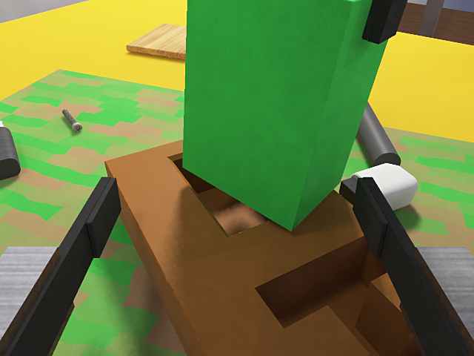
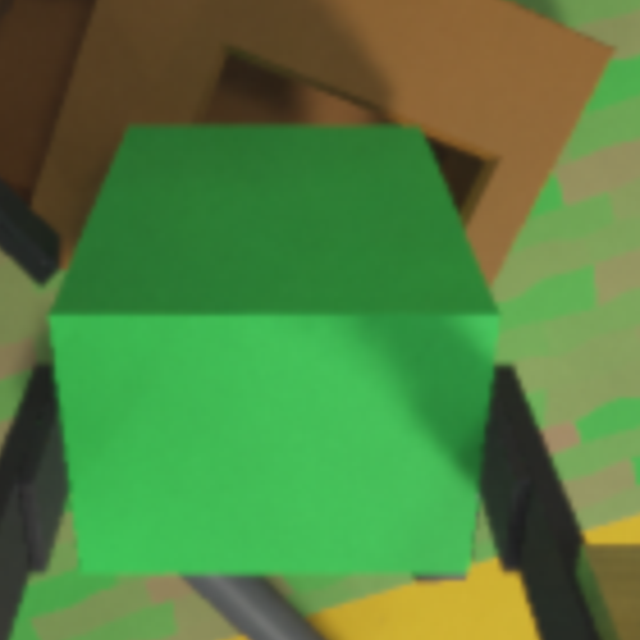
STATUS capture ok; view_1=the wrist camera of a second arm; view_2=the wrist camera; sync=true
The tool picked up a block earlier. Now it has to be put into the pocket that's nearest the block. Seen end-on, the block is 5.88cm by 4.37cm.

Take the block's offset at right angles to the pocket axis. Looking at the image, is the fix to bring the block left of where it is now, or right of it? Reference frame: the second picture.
The fix is to bring it right.

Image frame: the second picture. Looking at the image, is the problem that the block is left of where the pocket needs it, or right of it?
It's left of it.

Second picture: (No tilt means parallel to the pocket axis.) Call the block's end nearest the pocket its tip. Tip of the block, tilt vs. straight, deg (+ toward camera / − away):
2.2°

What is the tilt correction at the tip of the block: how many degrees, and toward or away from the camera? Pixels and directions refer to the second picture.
2.2° away from the camera

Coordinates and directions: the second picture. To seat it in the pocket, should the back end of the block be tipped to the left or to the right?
right

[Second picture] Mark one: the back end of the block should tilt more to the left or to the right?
right

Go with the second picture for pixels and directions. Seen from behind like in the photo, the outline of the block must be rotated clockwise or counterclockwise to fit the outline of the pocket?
clockwise

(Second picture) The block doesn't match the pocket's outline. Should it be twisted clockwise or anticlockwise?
clockwise
